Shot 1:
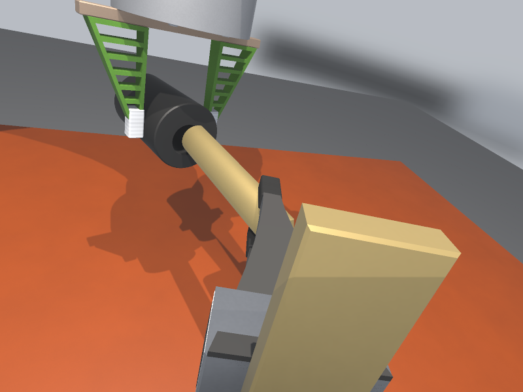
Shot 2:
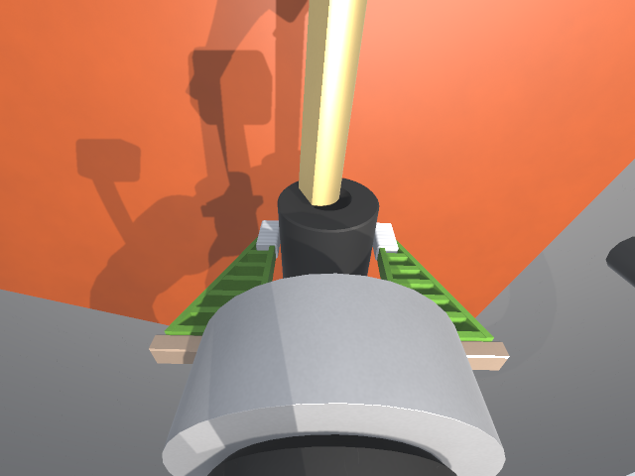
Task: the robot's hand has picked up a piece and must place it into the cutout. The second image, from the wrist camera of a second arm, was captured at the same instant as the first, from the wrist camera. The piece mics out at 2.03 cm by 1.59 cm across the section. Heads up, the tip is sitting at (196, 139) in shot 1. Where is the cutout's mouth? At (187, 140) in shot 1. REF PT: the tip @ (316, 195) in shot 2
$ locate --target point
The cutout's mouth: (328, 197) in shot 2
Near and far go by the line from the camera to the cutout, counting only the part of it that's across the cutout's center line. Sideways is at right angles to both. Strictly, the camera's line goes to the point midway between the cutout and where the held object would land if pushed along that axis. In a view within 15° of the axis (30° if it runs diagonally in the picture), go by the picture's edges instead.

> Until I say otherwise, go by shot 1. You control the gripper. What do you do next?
Swing the piece's back end 5.8° toward the top of the picture, pivoting on its tip. Turn it 23.1° clockwise, as seen from its back end. Shift the piece 4.3 mm toward the bottom of the picture and 3.4 mm toward the viewer. Then guide it straight in.
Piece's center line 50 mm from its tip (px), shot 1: (231, 177)
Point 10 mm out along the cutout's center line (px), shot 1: (194, 146)
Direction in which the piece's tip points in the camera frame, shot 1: [-0.54, -0.56, 0.63]
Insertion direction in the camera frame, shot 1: [-0.61, -0.49, 0.62]
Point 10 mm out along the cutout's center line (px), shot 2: (329, 177)
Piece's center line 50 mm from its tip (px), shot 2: (328, 70)
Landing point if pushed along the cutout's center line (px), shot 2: (316, 198)
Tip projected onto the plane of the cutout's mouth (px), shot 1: (194, 138)
